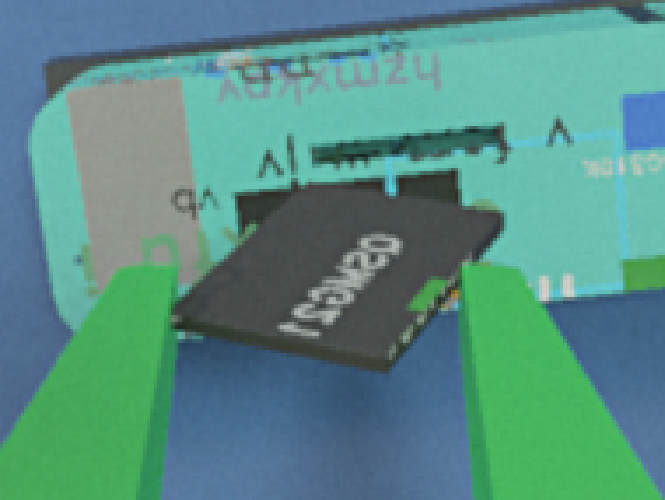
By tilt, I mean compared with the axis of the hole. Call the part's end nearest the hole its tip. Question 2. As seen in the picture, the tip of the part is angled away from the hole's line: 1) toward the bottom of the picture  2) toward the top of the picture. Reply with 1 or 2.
2
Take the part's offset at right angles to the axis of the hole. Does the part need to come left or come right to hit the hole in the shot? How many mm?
Right, 1.3 mm
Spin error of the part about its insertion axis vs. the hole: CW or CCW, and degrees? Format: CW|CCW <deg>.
CW 7
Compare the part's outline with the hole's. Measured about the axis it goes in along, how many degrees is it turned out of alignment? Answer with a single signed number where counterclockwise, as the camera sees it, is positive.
-7 degrees
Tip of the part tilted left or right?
Right
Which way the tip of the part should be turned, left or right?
It should be turned to the left.
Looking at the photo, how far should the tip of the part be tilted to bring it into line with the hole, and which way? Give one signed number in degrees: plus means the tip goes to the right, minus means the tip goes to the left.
-25°
